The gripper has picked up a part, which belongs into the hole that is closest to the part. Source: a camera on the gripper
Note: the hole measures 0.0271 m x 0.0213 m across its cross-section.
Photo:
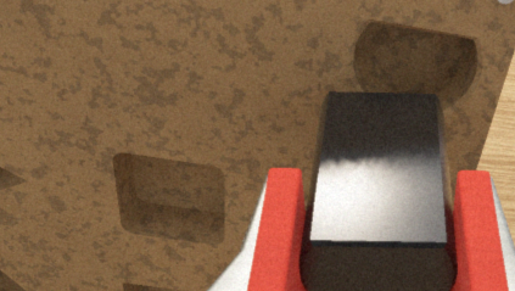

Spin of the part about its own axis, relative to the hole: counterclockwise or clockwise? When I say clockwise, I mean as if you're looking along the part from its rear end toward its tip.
counterclockwise

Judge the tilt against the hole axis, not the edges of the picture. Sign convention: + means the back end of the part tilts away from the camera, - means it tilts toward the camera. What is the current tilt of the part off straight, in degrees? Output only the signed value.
+2

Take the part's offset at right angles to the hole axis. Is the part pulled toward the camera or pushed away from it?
pushed

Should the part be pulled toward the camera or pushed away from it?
pulled

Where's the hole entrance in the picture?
(415, 65)

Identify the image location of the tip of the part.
(382, 121)

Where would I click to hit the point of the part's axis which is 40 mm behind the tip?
(378, 256)

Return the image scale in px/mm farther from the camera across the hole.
4.2

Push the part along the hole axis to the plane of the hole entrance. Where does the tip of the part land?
(383, 98)

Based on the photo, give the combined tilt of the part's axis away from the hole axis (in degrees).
2°
